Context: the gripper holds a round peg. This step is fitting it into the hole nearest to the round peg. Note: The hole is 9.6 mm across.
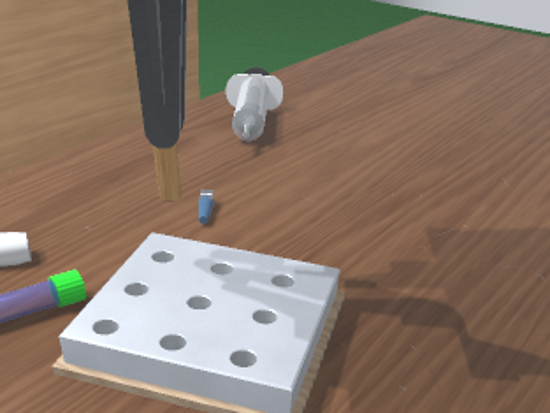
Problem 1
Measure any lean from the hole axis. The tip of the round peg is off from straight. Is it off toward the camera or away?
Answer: away

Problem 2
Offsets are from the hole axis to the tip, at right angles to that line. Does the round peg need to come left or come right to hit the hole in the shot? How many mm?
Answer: Left, 4.6 mm

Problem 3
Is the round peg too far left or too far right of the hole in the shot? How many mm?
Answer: Right, 4.6 mm

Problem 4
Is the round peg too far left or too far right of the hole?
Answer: right
